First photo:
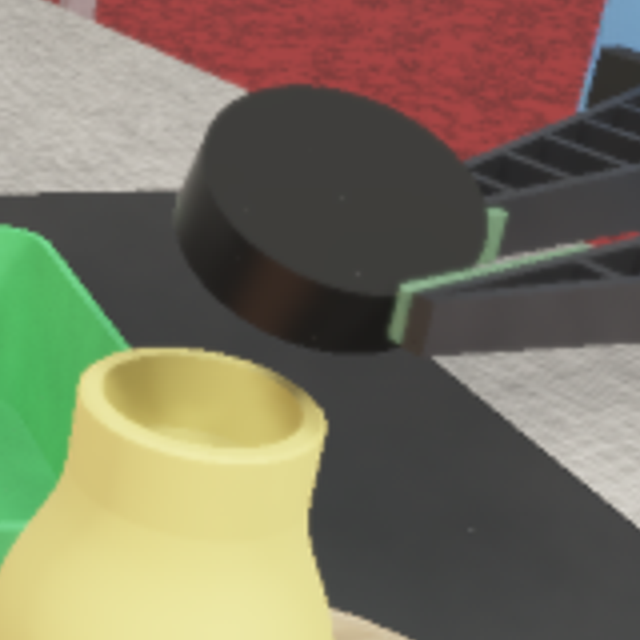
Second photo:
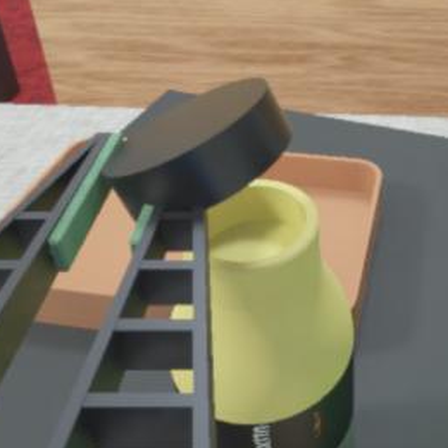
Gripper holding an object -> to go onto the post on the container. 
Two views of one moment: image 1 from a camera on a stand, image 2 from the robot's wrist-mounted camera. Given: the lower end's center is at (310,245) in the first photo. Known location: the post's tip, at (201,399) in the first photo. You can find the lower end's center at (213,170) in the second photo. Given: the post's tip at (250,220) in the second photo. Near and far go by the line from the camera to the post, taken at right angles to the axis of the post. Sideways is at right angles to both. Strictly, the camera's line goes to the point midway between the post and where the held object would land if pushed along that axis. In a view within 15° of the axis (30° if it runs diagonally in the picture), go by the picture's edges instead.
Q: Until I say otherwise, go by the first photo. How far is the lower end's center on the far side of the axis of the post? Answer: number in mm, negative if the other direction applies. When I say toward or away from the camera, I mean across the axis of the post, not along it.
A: 5

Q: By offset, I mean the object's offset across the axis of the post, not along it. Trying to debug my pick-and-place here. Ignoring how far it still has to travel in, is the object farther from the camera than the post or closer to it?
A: Farther

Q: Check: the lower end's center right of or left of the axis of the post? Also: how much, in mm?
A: Right, 11 mm

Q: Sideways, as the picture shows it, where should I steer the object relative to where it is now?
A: Further left

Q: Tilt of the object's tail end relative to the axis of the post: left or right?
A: Right

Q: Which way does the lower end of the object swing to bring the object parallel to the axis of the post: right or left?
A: Right

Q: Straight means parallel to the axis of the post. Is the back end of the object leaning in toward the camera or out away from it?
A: toward
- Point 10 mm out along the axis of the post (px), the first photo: (212,337)
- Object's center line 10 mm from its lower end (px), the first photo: (337,198)
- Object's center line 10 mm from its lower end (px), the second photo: (192,133)
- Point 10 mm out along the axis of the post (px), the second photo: (246,190)
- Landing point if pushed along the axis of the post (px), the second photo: (225,251)
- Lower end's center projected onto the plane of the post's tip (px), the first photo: (279,398)

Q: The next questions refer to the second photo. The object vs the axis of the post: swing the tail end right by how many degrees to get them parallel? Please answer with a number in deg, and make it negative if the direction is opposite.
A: 21

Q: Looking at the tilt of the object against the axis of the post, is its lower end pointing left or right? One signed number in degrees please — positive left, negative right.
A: -21
